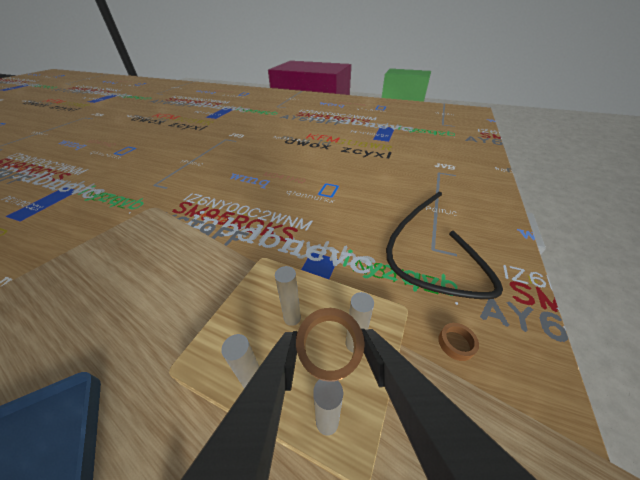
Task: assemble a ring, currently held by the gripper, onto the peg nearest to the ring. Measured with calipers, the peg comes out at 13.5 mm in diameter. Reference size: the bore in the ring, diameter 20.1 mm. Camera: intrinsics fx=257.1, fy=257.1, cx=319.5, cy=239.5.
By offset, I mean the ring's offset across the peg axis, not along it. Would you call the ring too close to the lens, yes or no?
No
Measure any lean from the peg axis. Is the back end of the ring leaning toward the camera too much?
Yes
